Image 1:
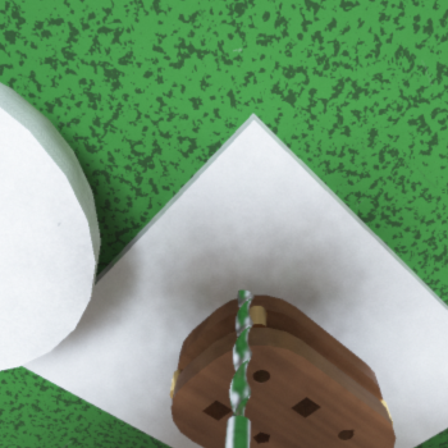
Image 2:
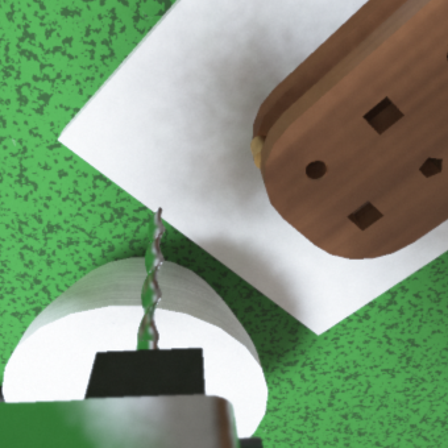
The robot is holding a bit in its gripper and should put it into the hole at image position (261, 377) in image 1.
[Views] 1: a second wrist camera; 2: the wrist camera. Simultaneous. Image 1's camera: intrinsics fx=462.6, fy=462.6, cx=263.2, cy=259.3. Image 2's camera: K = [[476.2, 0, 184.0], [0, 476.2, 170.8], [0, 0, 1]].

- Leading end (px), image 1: [245, 293]
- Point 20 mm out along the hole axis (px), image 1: [265, 447]
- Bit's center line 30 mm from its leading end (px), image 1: [239, 418]
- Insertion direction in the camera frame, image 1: [-0.04, -0.52, 0.85]
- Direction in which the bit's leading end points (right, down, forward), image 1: [0.00, -0.52, 0.85]
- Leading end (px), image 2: [158, 213]
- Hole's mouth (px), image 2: [316, 170]
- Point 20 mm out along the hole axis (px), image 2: [345, 229]
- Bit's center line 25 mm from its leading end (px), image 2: [150, 315]
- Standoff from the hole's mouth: 9 mm
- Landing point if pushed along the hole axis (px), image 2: [160, 189]
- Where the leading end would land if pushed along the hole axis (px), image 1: [245, 268]

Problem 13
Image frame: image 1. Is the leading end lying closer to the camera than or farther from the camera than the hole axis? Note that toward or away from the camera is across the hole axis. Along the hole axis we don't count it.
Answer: Closer

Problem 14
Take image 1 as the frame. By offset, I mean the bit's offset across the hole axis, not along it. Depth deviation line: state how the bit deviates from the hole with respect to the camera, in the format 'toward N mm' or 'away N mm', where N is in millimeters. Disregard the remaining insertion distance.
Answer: toward 32 mm

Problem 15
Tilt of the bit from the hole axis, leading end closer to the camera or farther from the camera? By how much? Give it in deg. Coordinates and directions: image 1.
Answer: 0°

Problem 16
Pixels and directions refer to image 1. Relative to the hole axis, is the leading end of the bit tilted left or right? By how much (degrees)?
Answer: Right, 2°

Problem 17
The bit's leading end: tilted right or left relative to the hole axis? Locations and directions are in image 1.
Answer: Right
